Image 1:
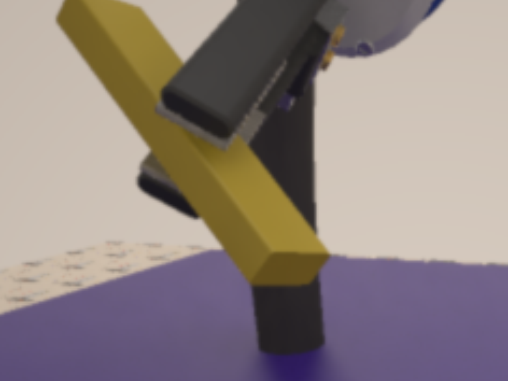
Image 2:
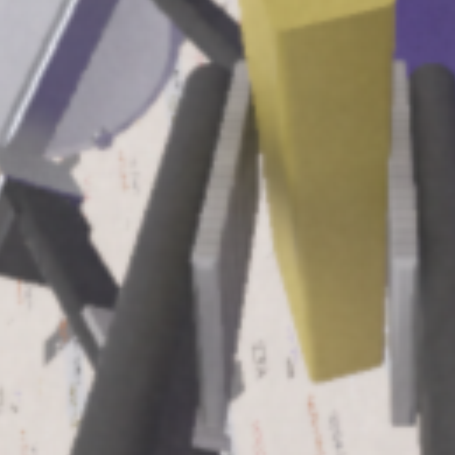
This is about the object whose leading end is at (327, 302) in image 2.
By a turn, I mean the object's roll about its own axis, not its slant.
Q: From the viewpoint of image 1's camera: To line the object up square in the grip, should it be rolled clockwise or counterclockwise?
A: counterclockwise

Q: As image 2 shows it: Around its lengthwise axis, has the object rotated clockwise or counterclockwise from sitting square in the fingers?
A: counterclockwise

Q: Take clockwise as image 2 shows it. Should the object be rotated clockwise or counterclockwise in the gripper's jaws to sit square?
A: clockwise

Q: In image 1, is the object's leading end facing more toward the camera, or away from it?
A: toward
